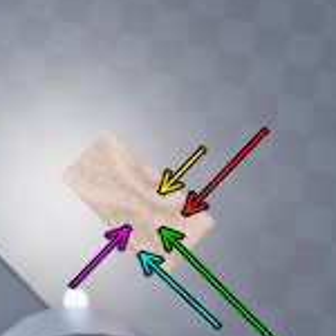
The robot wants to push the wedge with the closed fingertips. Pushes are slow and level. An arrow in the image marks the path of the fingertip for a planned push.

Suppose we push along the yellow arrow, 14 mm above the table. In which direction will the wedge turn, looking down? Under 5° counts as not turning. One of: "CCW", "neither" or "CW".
neither
